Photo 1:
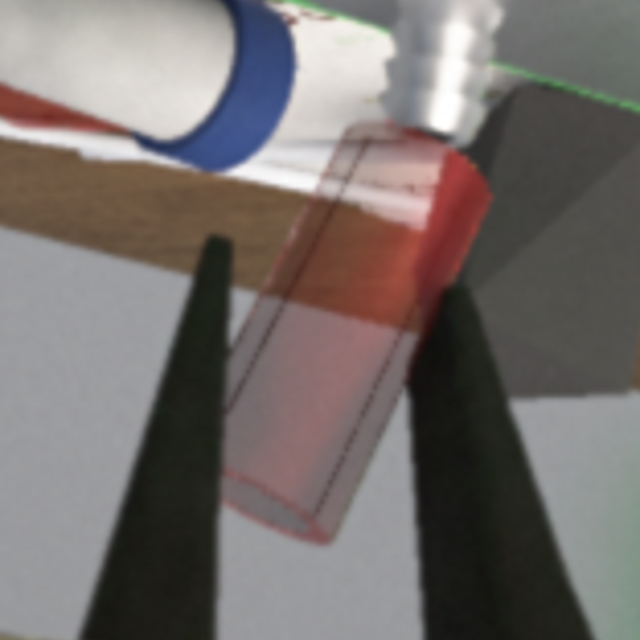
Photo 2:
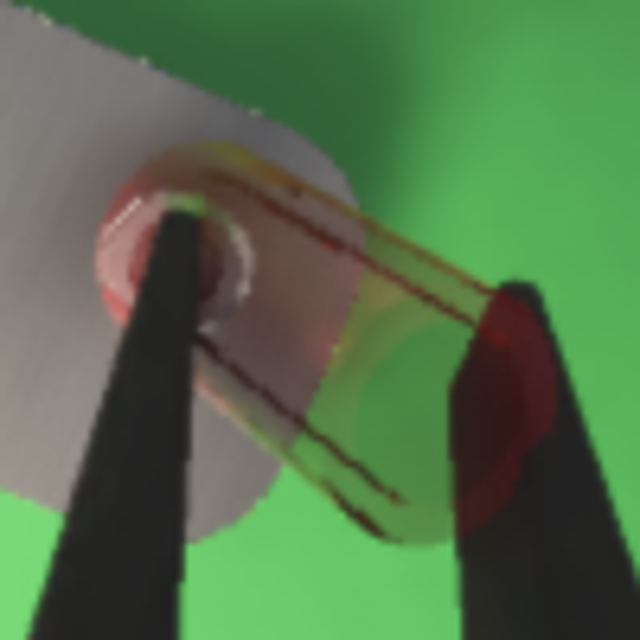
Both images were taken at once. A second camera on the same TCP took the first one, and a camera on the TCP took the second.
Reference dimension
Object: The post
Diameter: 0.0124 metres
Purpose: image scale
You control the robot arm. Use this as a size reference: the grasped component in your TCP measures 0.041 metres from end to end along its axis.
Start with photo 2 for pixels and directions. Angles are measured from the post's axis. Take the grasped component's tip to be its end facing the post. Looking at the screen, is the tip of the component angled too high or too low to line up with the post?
Too high

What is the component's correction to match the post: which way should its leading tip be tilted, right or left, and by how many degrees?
Right, 16.1 degrees

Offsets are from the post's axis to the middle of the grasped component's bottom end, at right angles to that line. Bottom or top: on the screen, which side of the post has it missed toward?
top
